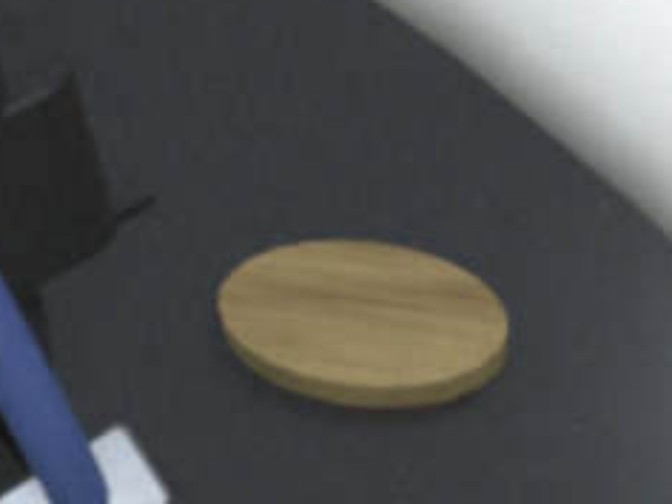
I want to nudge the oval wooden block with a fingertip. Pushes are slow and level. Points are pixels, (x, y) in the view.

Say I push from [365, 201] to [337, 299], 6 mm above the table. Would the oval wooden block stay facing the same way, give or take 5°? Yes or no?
No
